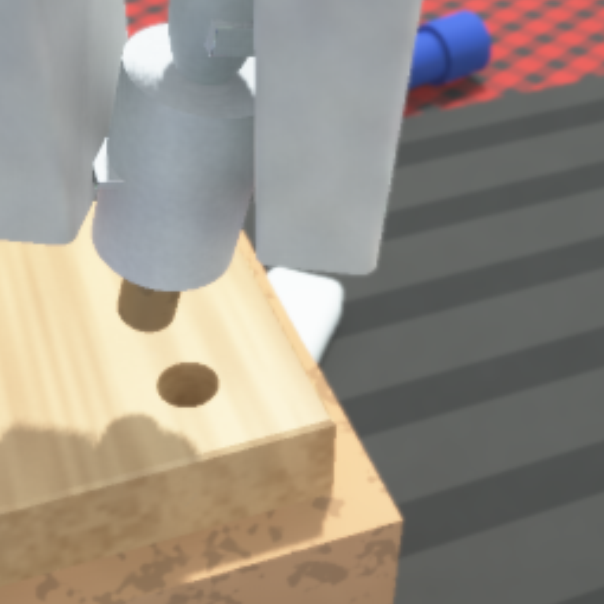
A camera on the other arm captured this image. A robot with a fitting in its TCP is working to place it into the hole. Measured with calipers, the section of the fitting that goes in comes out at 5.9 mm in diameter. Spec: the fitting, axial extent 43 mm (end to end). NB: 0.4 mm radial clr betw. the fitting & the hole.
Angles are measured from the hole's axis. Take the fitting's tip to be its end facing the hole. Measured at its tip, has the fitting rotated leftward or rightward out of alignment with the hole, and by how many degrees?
Leftward, 13°

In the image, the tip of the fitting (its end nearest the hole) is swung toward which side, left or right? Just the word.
left

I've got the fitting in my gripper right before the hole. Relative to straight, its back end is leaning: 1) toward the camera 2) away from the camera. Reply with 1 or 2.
1

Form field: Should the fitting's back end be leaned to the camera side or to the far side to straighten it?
The back end should be leaned 6° to the far side.

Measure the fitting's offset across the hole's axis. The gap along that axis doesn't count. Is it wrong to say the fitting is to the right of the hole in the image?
Yes

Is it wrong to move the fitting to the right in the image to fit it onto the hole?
No

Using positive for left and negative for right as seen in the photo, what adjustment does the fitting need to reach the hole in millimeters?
-4 mm
